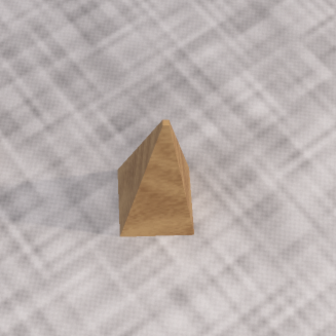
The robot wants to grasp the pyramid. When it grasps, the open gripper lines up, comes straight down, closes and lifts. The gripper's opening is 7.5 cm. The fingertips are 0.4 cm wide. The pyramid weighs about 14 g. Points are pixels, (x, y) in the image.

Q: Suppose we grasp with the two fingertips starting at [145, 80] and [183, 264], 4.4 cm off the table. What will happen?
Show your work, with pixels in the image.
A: Way in: clear.
The fingers overlap it by 2.4 cm from their tips.
Width at the pads: 1.2 cm
Once gripped, the pads press on it about 15° from head-on.
Weight: about 14 g
Center of mass: [157, 183], 0.0 cm horizontally from the middle of where it's gripped
The pads can hold that.
Answer: It's held firmly, and lifts cleanly.
